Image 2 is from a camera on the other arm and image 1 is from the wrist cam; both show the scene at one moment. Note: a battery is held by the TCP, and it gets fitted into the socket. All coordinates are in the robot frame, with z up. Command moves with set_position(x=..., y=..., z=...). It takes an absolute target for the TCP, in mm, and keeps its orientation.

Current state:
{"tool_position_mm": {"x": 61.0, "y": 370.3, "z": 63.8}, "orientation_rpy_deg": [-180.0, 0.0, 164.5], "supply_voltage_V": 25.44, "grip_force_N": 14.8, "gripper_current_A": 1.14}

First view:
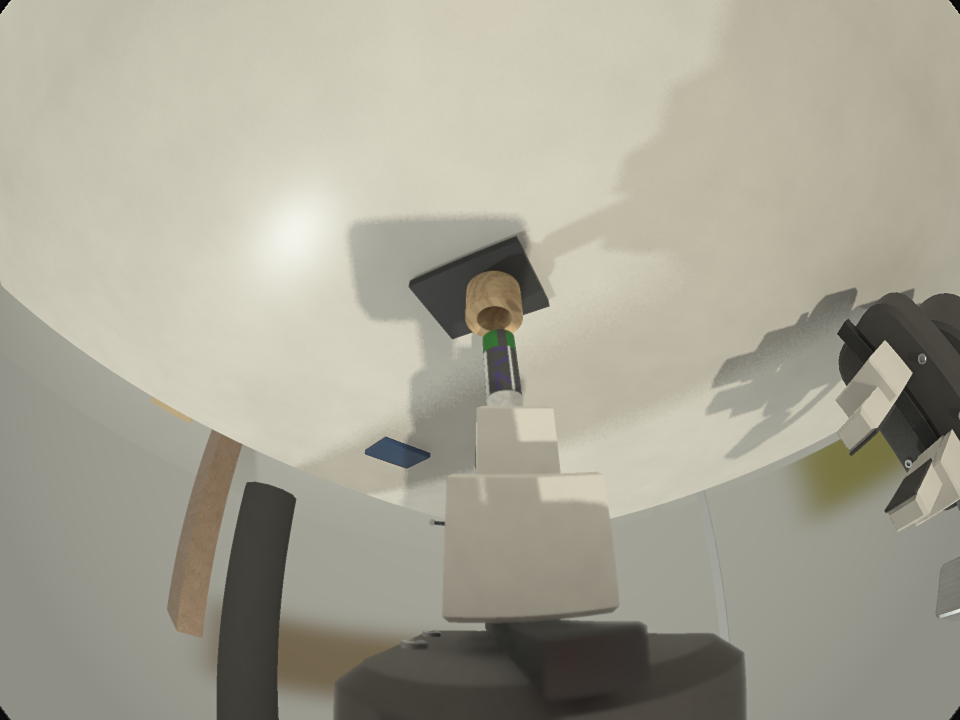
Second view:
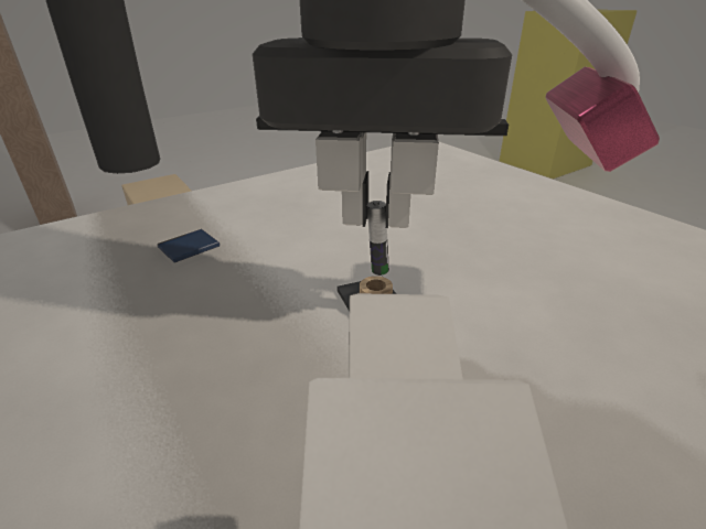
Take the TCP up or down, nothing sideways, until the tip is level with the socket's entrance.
set_position(x=61.0, y=370.3, z=52.5)

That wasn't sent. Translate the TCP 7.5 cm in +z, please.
set_position(x=61.0, y=370.3, z=138.8)
